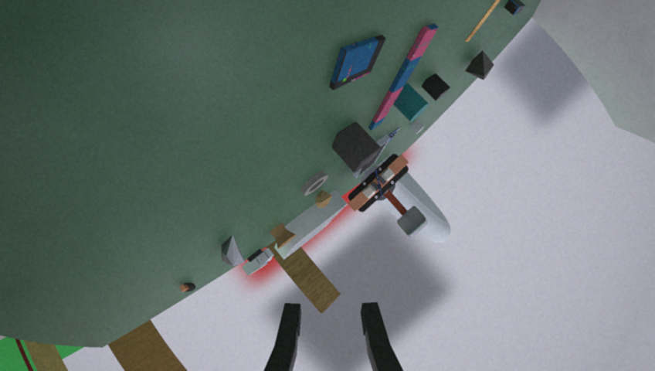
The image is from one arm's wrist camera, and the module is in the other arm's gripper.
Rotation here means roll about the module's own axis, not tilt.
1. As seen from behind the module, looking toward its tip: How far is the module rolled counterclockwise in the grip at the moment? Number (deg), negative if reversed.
+28.5
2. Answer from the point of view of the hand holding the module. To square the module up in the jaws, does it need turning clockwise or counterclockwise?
Clockwise
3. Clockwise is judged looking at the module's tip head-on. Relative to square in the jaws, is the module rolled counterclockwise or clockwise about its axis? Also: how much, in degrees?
Clockwise, 28.5 degrees
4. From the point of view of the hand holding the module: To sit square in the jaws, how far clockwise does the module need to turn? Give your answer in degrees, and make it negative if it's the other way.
+28.5
